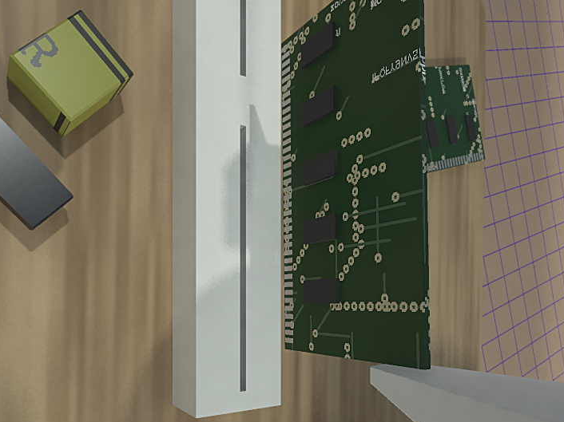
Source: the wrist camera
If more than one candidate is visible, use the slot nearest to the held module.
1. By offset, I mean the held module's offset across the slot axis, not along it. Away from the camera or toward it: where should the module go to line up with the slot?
Toward it

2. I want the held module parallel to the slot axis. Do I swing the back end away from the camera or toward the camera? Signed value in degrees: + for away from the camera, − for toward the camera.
-1

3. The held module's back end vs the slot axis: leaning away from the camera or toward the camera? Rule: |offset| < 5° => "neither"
neither

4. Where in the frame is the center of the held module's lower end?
[285, 195]

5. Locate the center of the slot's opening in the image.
[243, 258]

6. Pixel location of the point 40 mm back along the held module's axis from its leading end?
[404, 156]

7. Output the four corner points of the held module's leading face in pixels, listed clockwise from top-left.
[280, 50], [286, 52], [289, 341], [284, 342]

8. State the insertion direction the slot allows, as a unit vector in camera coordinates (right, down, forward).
[-0.54, 0.00, 0.84]

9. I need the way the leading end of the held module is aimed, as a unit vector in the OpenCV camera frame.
[-0.55, 0.02, 0.83]

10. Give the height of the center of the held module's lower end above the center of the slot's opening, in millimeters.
22.4 mm

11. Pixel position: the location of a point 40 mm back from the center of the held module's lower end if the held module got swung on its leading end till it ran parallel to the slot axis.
[401, 160]

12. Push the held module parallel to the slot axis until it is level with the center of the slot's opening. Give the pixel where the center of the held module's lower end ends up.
[244, 208]
